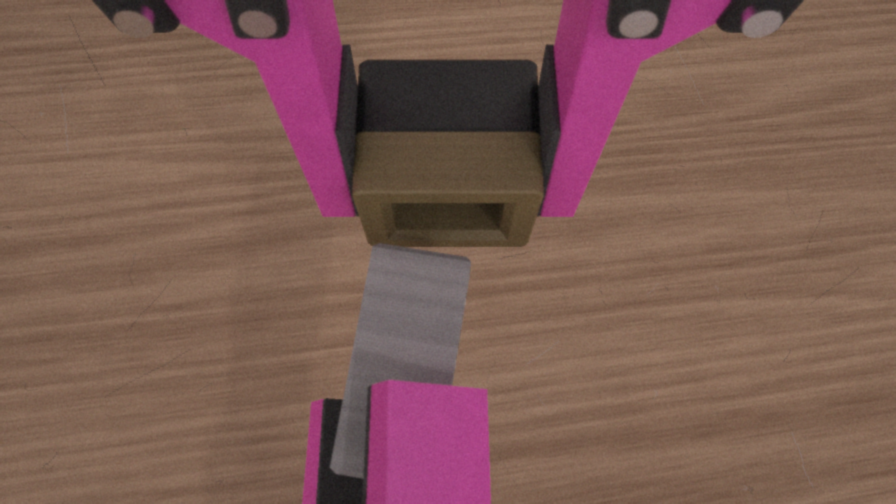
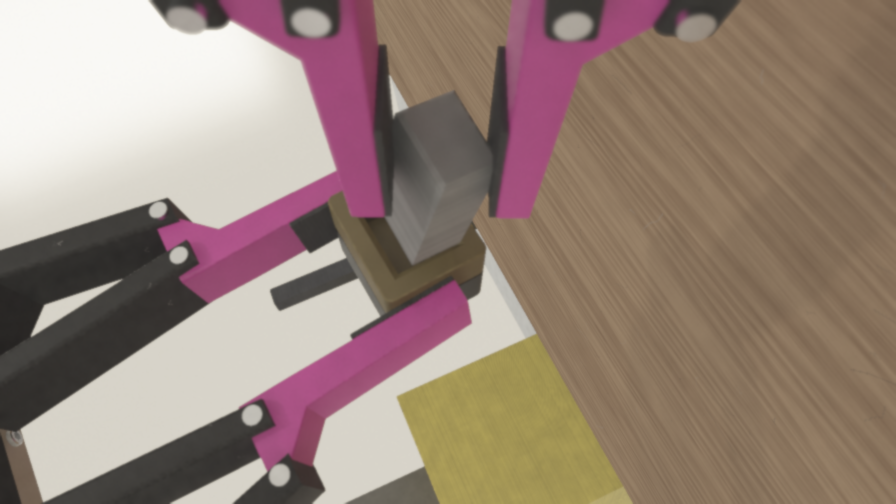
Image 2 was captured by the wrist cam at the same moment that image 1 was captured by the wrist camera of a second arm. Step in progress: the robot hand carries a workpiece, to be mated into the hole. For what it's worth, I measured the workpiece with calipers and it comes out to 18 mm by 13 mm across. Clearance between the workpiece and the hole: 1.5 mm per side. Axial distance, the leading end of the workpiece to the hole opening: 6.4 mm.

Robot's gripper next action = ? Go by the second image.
Tilt the workpiece's tail end 9.8° left and 5.7° away from the camera, pivoting on its tip. Move the workpiece 2.7 mm left and 3.7 mm away from the camera. Then guide it straight in.
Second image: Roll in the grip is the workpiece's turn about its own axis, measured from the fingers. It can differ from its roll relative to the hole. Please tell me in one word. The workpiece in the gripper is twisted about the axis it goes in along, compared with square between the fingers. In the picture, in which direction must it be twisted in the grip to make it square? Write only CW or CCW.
CW
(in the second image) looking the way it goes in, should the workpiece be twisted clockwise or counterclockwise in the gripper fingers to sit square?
clockwise
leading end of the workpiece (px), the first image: (424, 256)
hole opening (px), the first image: (447, 223)
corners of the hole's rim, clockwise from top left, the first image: (389, 206), (506, 206), (499, 237), (396, 237)
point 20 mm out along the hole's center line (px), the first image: (447, 325)
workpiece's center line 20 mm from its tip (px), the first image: (405, 361)
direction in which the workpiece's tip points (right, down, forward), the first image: [0.16, -0.96, 0.21]
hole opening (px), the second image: (405, 223)
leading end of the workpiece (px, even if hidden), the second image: (417, 223)
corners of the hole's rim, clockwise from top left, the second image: (358, 205), (413, 178), (455, 241), (397, 271)
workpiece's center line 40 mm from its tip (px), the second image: (449, 138)
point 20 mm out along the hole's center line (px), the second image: (401, 180)
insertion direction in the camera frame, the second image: [-0.01, 0.44, 0.90]
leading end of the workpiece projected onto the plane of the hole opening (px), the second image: (418, 235)
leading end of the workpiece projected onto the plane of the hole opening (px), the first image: (424, 224)
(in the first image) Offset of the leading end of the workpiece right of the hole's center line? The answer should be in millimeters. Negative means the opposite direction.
-4.5
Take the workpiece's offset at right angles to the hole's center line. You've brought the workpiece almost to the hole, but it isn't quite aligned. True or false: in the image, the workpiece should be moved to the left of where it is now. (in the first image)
False
